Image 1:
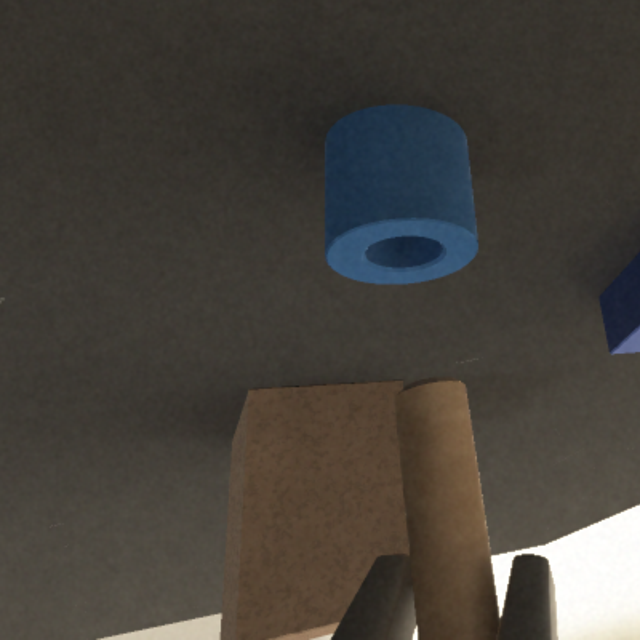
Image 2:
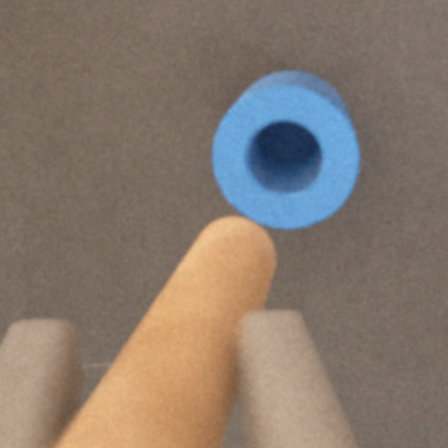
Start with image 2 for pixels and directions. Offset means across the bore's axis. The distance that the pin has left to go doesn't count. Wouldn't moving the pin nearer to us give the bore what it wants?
Yes
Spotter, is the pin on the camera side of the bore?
No
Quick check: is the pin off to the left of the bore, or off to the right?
It's off to the left.
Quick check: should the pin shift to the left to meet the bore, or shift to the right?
It should shift to the right.
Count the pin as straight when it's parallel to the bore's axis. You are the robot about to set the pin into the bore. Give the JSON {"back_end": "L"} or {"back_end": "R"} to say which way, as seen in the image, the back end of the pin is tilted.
{"back_end": "L"}
